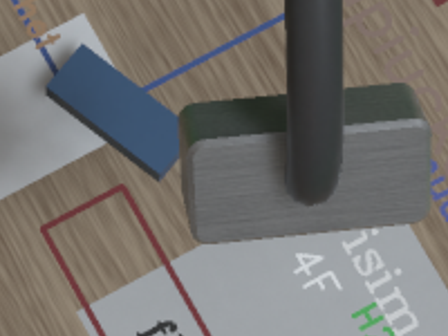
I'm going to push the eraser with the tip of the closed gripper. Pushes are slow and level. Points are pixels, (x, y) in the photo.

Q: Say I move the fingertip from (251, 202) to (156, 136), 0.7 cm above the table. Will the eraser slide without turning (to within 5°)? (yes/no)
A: yes
